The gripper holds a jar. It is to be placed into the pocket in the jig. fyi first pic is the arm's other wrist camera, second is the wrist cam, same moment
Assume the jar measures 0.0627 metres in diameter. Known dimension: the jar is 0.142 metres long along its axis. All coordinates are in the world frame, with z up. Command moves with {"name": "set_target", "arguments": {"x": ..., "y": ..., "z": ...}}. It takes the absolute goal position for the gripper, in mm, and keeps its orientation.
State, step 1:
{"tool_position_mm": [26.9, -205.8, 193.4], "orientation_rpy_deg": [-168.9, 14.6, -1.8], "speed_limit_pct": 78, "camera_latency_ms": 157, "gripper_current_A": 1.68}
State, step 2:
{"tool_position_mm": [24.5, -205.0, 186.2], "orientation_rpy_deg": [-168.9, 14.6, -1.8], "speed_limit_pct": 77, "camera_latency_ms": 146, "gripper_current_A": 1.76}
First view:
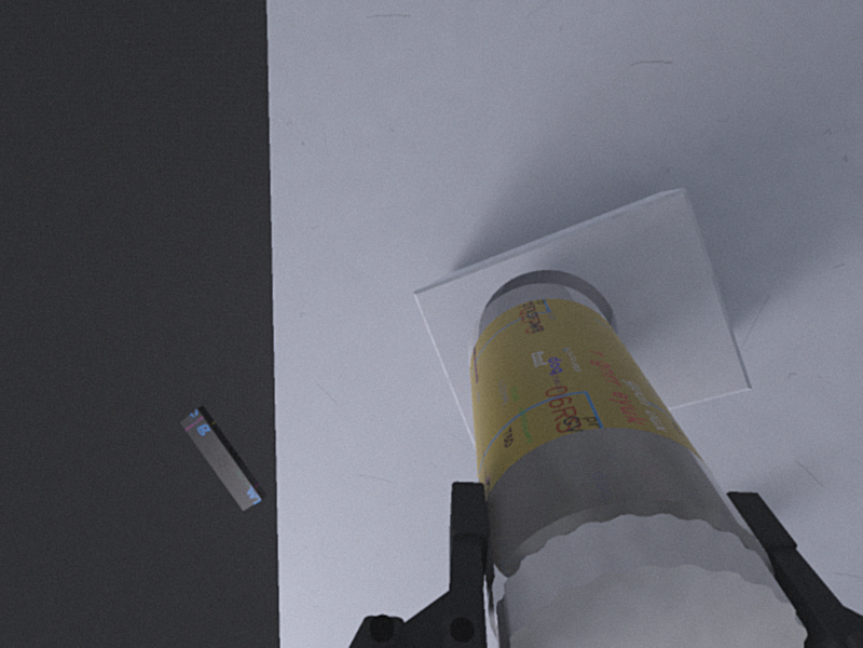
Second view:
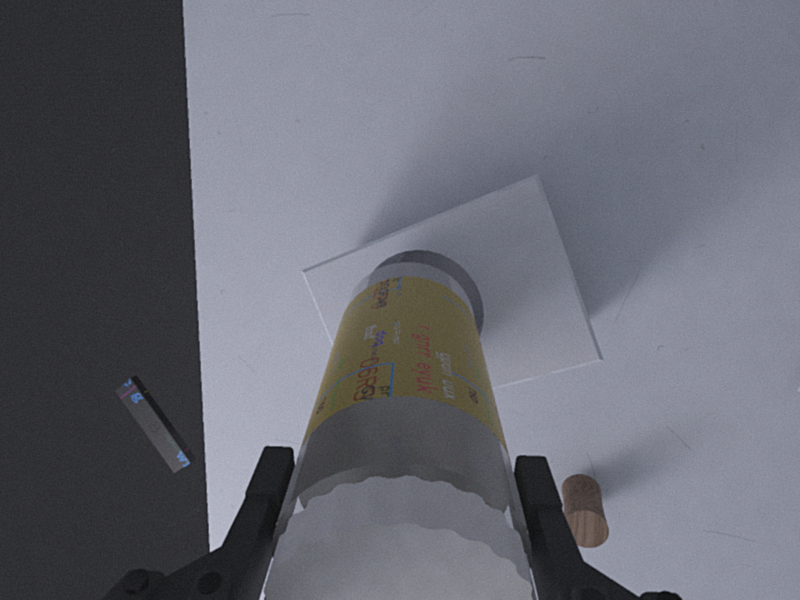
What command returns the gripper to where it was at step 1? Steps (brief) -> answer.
Now at [24.5, -205.0, 186.2]
Move by [2.4, -0.8, 7.2]
x: 24.5 + 2.4 = 26.9
y: -205.0 - 0.8 = -205.8
z: 186.2 + 7.2 = 193.4
=> {"name": "set_target", "arguments": {"x": 26.9, "y": -205.8, "z": 193.4}}

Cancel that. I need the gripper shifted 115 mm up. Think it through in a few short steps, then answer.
Now at [24.5, -205.0, 186.2]
Move by [0.0, 0.0, 115.0]
x: 24.5 + 0.0 = 24.5
y: -205.0 + 0.0 = -205.0
z: 186.2 + 115.0 = 301.2
=> {"name": "set_target", "arguments": {"x": 24.5, "y": -205.0, "z": 301.2}}

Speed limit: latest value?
77%
